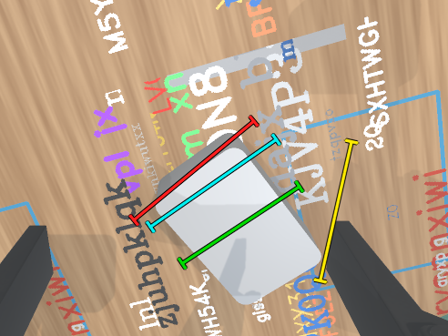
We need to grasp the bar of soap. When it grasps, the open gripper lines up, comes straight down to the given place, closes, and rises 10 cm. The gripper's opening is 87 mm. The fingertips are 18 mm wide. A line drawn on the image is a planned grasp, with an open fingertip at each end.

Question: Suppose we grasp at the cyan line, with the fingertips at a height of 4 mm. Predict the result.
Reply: It's held firmly, and lifts cleanly.
